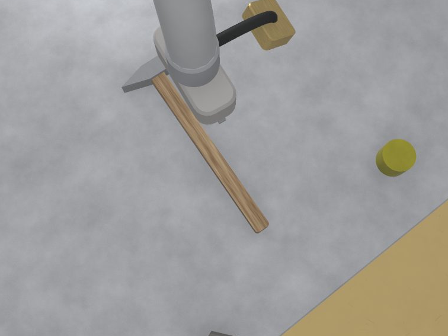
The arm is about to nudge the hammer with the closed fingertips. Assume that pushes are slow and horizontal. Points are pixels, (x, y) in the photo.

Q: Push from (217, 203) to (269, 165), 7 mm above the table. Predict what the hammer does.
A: It slides, and turns counterclockwise by about 25° (seen from above).

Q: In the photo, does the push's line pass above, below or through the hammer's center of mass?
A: Below it

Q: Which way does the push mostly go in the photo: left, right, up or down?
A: right
